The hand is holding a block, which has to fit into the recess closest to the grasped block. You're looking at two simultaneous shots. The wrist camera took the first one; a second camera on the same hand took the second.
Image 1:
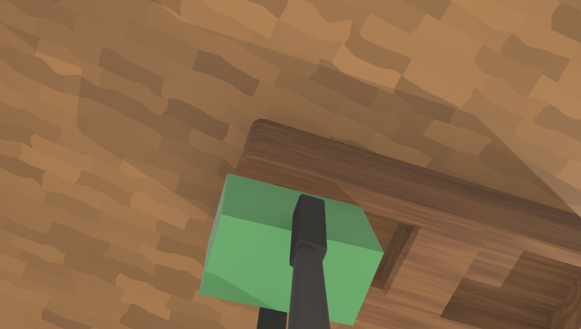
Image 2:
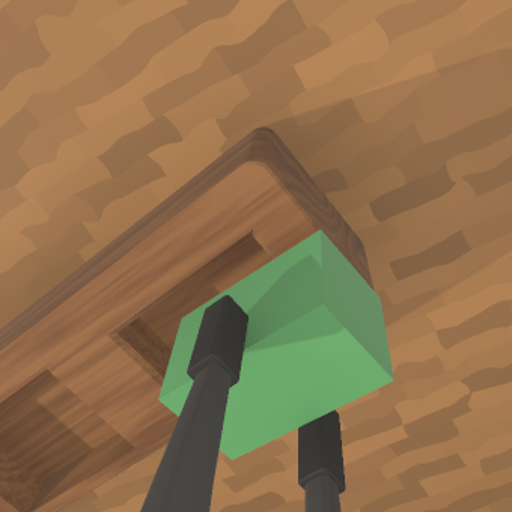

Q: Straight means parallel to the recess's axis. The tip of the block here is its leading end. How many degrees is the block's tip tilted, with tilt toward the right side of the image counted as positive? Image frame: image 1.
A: -7°
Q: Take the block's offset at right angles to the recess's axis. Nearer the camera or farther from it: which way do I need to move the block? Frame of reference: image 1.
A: Farther from it.
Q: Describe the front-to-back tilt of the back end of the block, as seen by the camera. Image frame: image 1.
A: Leaning toward the camera
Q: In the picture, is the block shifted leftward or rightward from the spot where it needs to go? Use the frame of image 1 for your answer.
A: It's shifted leftward.
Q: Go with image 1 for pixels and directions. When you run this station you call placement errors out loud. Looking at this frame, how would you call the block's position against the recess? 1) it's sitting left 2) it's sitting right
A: 1
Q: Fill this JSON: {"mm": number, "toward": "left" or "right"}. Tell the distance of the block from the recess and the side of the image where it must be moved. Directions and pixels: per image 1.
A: {"mm": 20, "toward": "right"}
